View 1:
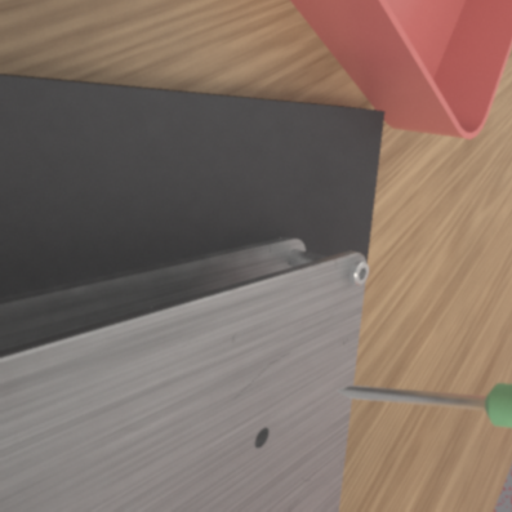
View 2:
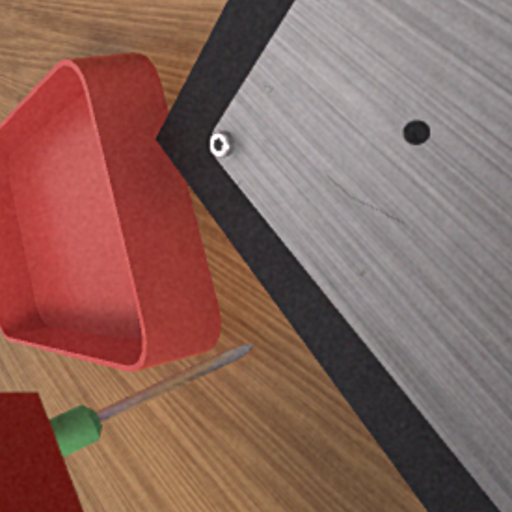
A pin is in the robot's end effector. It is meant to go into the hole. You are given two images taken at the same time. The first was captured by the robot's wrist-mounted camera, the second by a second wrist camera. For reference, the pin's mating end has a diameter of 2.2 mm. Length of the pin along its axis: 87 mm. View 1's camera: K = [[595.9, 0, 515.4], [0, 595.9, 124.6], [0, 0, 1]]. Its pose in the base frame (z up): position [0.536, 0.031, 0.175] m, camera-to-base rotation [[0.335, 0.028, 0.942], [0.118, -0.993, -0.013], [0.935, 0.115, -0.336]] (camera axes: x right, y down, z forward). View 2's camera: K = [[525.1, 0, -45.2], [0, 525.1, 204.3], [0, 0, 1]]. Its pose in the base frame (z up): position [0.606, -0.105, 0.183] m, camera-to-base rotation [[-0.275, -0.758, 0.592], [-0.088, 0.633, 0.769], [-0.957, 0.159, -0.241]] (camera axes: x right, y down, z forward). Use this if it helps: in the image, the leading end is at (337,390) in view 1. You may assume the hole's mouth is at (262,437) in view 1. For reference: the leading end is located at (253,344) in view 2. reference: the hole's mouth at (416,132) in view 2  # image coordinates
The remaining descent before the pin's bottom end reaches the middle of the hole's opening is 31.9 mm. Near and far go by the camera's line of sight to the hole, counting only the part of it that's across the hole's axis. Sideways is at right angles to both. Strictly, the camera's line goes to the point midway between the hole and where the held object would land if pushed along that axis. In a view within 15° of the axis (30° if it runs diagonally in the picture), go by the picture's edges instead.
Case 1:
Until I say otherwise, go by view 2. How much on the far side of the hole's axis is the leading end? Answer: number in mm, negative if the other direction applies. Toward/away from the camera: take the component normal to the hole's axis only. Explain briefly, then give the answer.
View 2: leading end at (253,344), hole at (416,132)
View 1: leading end at (337,390), hole at (262,437)
Let g be the gap along the axis, d the offset away from view 2's camera, and s the offset downward in view 2
s ≈ 29.6 mm
In view 2 it looks 26.3 mm out along the axis: 0.57 g + 0.81 d - 0.18 s = 26.3
In view 1 it looks 8.5 mm out along the axis: 0.83 g - 0.11 d - 0.55 s = 8.5
Solving: g = 32.0 mm, d = 16.5 mm
So: +16.5
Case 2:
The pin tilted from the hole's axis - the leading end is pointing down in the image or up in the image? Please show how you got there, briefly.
Leading end at (253,344)
30 mm back along its center line: (103,415)
If it were straight, that would be at (103,385)
The difference has a component of 35.4 px down in the image
At about 6.36 px/mm, that's 35.4 / 6.36 = 5.6 mm
Its tail end leans asin(5.6 / 30) = 11° that way, so its leading end points up in the image
So: Up
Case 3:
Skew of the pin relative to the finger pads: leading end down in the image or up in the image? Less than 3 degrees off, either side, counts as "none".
Up
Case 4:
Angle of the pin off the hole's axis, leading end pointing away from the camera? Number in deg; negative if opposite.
-10
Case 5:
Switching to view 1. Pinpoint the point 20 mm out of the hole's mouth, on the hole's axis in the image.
(334,464)
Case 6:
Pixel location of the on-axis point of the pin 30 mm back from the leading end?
(482,402)
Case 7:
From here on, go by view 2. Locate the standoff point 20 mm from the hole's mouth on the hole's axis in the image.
(326,147)
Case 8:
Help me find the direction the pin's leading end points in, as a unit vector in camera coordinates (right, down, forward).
[0.92, -0.37, 0.11]
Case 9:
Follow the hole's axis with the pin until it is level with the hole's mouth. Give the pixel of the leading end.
(389,307)
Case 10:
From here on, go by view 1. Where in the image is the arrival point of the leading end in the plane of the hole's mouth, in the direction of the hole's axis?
(203,348)
